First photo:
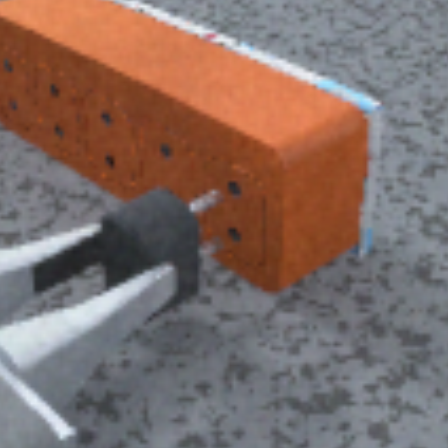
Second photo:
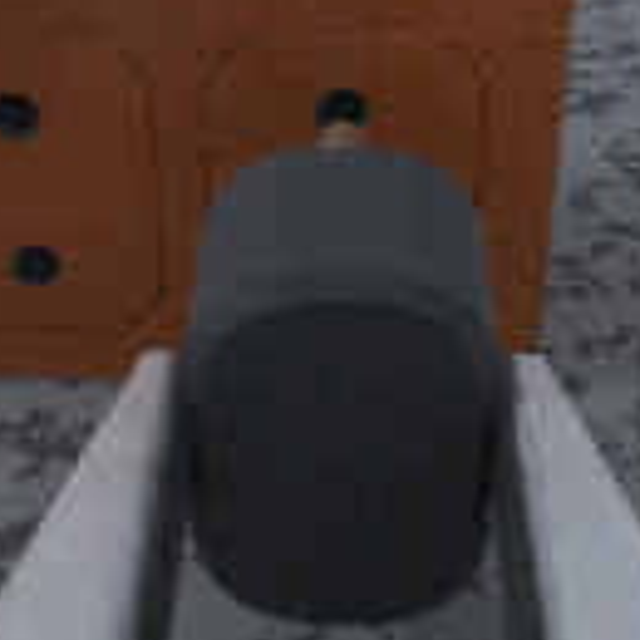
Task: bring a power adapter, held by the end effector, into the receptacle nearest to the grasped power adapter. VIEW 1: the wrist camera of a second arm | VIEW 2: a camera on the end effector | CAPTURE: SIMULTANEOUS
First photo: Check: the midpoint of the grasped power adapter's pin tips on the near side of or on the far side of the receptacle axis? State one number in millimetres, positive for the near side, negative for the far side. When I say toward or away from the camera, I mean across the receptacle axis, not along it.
0
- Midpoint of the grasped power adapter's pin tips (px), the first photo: x=220, y=219
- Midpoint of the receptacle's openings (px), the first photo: x=234, y=212
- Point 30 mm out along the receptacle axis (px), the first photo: x=168, y=247
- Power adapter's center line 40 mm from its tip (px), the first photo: x=128, y=267
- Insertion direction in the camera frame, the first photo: [0.78, -0.43, 0.45]
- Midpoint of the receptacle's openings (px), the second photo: x=341, y=192
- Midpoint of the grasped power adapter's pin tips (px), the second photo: x=341, y=219
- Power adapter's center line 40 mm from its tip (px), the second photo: x=339, y=458
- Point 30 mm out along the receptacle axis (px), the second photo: x=340, y=350
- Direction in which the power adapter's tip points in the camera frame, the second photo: [0.09, -0.60, 0.79]
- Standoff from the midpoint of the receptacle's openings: 6 mm
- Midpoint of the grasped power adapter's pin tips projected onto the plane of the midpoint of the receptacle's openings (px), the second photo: x=341, y=189
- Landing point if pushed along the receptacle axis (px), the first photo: x=234, y=211
